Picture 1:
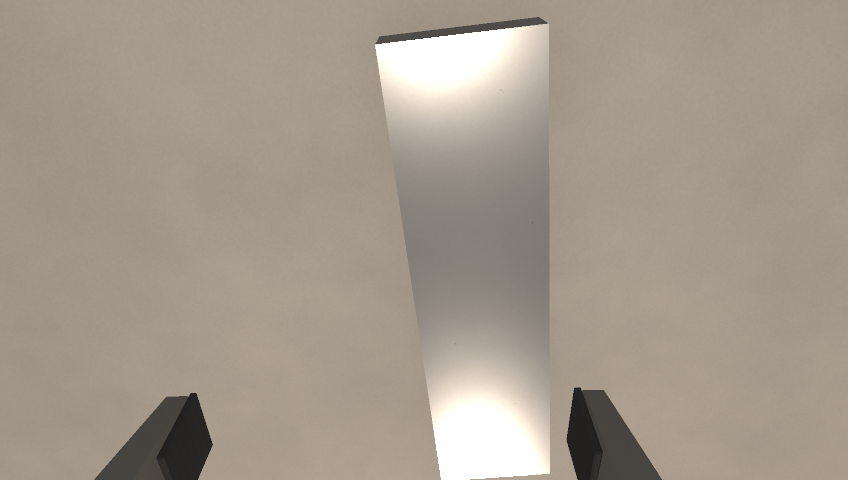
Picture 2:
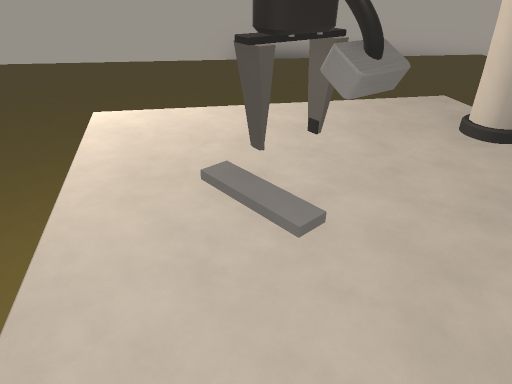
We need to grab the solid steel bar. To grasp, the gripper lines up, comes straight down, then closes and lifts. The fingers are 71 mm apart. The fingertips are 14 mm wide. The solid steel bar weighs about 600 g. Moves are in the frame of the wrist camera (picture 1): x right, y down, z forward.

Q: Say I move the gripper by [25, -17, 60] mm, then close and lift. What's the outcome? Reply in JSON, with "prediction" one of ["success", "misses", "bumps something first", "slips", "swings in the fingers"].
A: {"prediction": "success"}

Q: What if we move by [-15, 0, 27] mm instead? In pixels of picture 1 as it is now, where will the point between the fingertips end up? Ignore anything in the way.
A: [333, 380]

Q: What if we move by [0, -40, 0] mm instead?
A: [386, 208]
